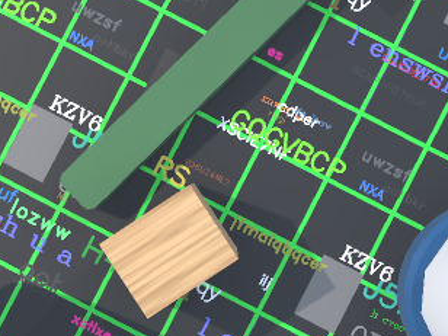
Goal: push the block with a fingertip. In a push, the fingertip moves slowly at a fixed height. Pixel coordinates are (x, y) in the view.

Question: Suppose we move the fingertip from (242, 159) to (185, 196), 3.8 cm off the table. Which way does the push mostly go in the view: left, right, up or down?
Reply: left

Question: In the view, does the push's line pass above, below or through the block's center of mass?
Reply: Above it

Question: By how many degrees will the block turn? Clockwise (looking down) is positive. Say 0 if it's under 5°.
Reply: -25
